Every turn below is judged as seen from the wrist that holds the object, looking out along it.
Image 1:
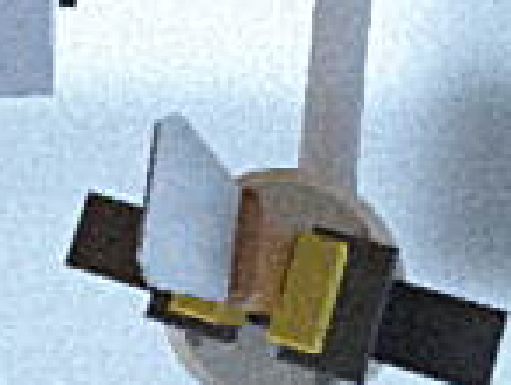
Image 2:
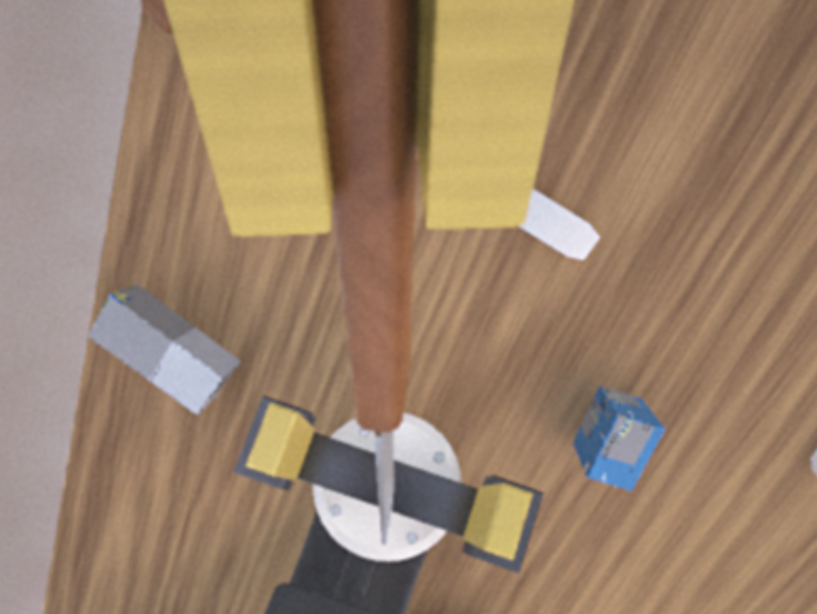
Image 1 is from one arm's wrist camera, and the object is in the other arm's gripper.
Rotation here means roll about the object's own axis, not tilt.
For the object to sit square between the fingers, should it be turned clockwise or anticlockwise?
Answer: Anticlockwise
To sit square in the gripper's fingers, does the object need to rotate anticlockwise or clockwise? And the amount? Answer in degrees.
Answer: 9 deg anticlockwise
